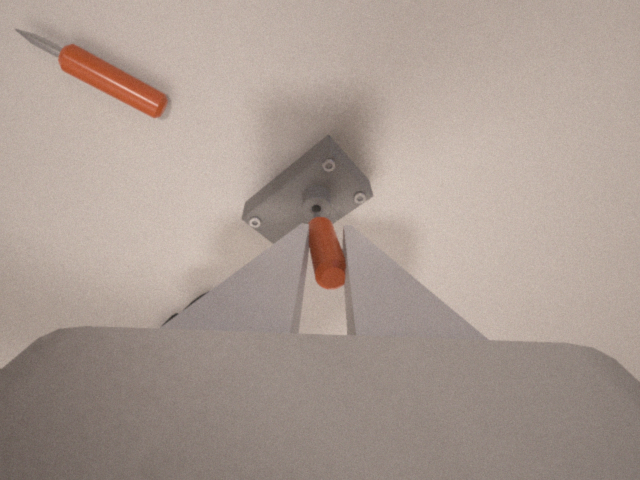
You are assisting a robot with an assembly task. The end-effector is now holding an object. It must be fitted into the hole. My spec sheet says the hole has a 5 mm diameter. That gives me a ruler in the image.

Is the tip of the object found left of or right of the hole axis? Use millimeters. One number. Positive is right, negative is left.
-1

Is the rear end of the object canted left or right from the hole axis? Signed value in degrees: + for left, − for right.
-5

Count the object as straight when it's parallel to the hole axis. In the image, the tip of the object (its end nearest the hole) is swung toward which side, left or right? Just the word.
left

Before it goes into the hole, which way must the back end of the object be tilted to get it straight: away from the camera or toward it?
The back end must be tilted 14° away from the camera.

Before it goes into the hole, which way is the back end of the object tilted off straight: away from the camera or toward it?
The back end is tilted 14° toward the camera.
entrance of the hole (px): [316, 209]
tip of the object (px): [315, 213]
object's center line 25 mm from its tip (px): [321, 234]
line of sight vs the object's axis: 23 deg
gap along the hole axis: 4 mm
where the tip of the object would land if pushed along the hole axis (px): [315, 208]
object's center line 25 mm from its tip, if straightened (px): [316, 246]
